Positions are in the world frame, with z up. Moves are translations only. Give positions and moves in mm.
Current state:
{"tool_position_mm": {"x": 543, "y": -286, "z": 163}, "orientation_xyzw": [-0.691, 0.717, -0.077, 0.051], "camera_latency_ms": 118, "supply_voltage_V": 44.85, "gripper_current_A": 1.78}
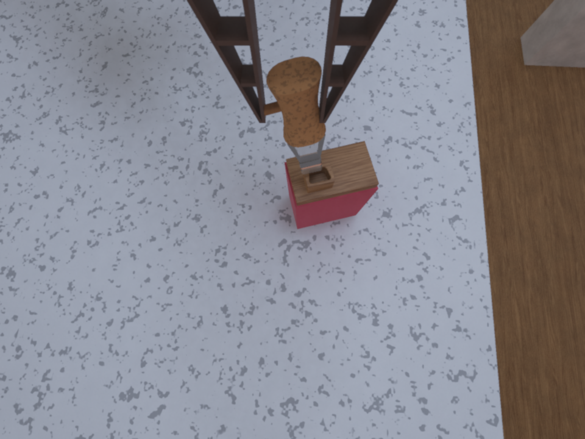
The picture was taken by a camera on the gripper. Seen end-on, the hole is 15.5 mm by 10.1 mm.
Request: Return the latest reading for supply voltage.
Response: 44.85 V
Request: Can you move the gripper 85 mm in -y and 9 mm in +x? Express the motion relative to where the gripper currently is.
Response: {"x": 9, "y": -85, "z": 0}
